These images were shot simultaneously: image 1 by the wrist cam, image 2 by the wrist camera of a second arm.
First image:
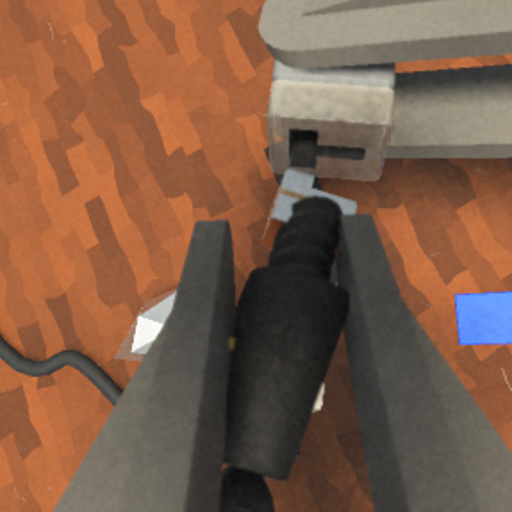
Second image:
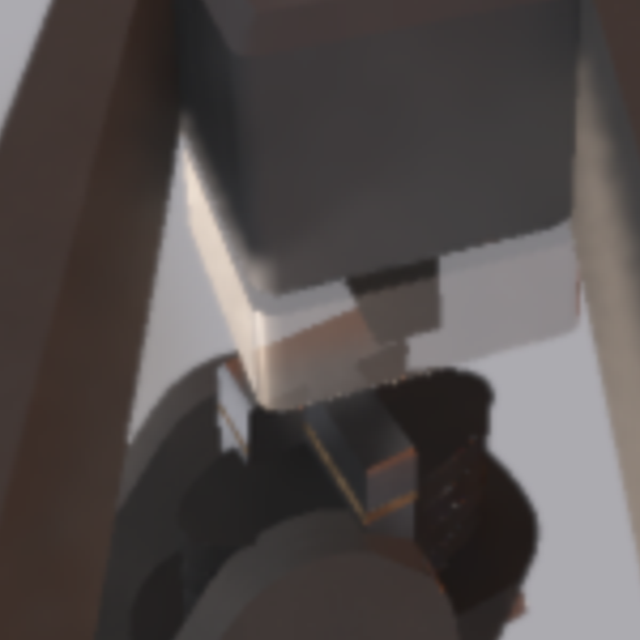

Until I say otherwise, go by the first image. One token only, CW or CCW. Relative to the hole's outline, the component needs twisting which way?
CCW
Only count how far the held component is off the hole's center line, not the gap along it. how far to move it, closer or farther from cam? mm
farther, 2 mm
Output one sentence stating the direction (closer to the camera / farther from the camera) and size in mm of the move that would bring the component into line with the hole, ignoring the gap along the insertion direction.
Move it 2 mm farther from the camera.
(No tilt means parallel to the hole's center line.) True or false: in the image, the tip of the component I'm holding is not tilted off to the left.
True
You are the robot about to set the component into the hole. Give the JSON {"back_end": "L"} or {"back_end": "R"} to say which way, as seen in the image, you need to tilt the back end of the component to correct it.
{"back_end": "R"}
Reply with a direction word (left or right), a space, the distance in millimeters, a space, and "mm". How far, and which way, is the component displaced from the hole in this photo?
left 1 mm
